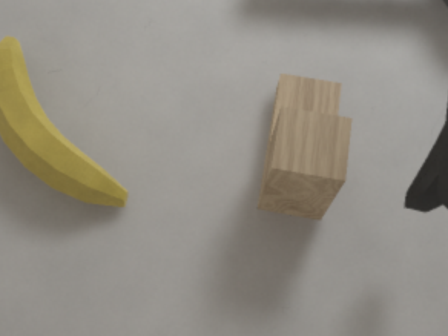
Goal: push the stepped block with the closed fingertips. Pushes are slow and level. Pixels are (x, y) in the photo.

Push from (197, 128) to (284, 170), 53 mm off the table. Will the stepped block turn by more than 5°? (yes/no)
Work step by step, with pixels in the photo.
In the photo, it goes mostly right.
The center of mass is at (302, 152). Projected to the push's height, it's at (312, 128).
The push's line passes below the center of mass.
Pushing right, below the center of mass, turns it counterclockwise.
Answer: yes
